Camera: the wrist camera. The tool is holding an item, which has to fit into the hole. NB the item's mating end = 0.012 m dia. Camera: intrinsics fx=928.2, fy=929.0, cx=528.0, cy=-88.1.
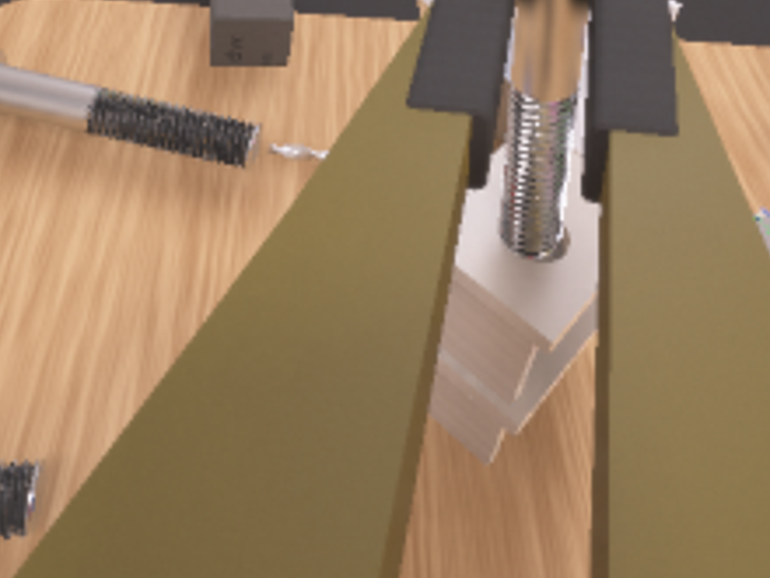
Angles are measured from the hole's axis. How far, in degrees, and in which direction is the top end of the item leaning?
9° to the left
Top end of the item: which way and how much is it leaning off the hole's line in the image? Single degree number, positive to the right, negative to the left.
-9°
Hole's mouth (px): [538, 235]
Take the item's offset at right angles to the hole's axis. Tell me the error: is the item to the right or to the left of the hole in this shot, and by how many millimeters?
To the left, 1.7 millimeters
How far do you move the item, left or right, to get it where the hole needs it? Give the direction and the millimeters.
1.7 mm right
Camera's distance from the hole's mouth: 19.1 cm
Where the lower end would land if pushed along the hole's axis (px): [527, 241]
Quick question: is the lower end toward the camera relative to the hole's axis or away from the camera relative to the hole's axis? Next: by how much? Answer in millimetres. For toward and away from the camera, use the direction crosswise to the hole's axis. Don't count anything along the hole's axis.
2.5 mm toward
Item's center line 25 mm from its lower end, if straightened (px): [562, 141]
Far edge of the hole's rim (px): [546, 212]
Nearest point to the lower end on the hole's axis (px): [541, 228]
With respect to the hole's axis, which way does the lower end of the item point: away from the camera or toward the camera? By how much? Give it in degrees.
4 deg away
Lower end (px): [529, 235]
